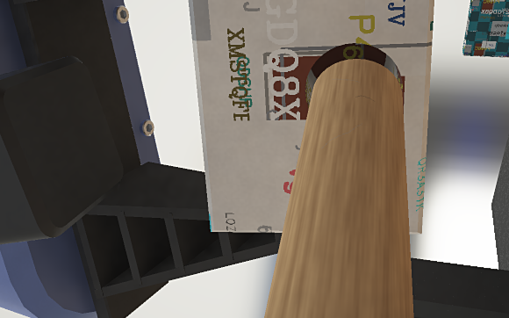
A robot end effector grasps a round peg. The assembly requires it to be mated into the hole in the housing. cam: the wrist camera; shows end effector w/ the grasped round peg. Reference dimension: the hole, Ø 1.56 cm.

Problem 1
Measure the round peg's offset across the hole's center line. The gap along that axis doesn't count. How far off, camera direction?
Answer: 1.7 mm too close to the camera.

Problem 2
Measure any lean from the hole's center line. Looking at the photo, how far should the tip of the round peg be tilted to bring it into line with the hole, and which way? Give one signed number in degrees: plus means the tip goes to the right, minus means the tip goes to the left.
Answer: -8°

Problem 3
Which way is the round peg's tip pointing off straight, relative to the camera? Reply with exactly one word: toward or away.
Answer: toward

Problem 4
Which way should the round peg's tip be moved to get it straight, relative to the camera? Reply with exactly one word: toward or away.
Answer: away
